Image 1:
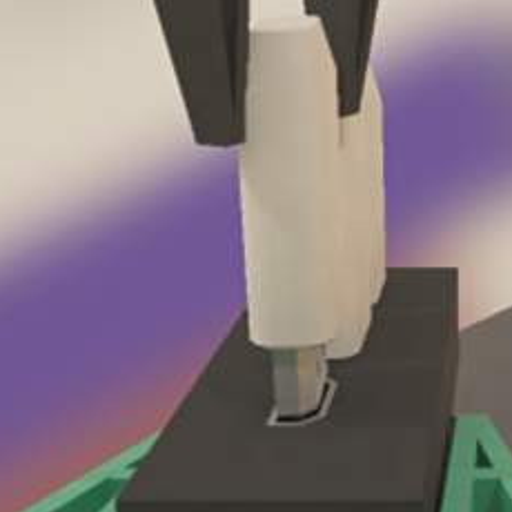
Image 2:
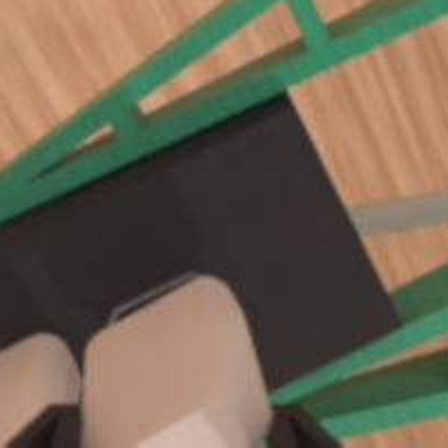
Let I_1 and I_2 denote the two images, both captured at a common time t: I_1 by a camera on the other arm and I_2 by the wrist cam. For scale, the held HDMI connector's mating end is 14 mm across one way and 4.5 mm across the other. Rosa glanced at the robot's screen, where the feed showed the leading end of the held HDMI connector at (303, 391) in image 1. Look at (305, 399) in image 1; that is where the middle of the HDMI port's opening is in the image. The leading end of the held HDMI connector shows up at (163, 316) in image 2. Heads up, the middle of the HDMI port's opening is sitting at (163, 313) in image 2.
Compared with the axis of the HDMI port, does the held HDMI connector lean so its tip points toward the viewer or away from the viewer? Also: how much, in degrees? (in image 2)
1 degree away
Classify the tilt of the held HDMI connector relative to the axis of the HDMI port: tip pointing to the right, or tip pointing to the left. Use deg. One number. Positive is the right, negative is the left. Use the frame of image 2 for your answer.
-2
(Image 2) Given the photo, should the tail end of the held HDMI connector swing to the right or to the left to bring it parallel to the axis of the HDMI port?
Left
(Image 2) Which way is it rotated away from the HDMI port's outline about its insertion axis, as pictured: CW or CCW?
CCW
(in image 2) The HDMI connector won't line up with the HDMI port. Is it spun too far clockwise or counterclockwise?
It's spun 2° too far counterclockwise.
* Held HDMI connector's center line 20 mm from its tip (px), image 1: (295, 231)
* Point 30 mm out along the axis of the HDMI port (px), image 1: (294, 153)
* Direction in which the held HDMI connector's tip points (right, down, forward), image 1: [0.00, 0.96, 0.28]
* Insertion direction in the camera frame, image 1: [0.00, 0.97, 0.24]
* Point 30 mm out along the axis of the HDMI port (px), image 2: (161, 407)
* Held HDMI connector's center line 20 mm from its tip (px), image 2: (169, 373)
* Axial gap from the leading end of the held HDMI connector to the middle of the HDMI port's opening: 1.0 mm
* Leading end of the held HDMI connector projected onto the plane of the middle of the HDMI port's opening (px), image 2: (163, 314)
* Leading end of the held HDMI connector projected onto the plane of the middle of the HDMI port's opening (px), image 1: (304, 399)
